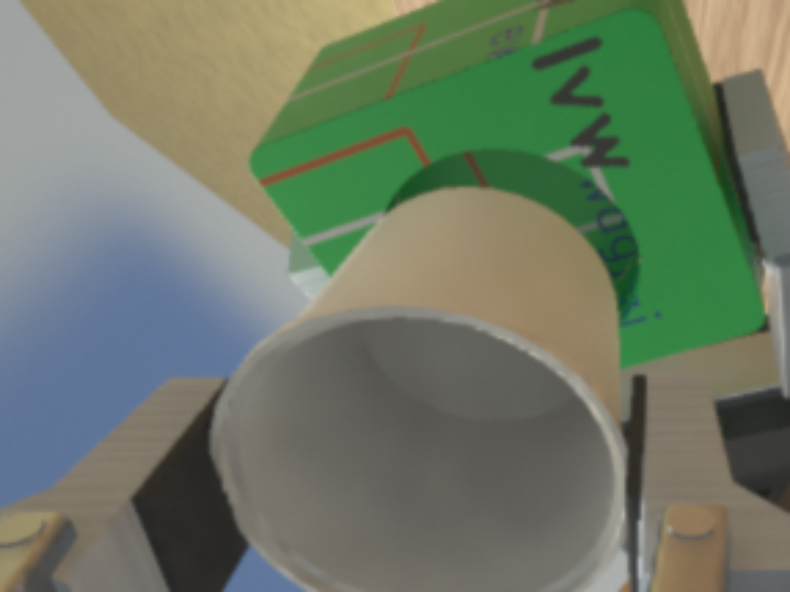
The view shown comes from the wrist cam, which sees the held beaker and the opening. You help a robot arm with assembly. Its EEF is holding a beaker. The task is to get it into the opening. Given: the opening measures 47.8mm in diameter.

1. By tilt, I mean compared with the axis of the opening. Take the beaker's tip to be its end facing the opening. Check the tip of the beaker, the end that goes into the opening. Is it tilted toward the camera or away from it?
Away from it

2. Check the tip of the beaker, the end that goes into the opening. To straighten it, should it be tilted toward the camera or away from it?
Toward the camera

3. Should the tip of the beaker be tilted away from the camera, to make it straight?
No

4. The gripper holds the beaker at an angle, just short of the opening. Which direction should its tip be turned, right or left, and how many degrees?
Left, 2 degrees

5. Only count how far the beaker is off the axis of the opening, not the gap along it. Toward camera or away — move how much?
6.5 mm away from the camera.

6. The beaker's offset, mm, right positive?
-2.7 mm

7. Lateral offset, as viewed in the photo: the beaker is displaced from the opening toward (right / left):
Left
